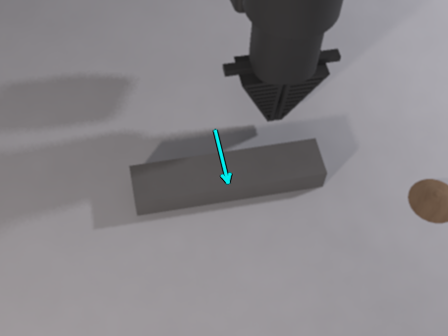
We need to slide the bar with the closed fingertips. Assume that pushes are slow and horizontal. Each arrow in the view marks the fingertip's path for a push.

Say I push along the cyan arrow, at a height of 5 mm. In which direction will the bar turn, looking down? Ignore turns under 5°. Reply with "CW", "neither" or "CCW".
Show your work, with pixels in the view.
The push goes from (215, 130) to (227, 182).
In the view, it goes mostly down.
The center of mass is at (227, 176).
The push's line passes through the center of mass.
Pushing down, through the center of mass, slides it with almost no turn.
Answer: neither
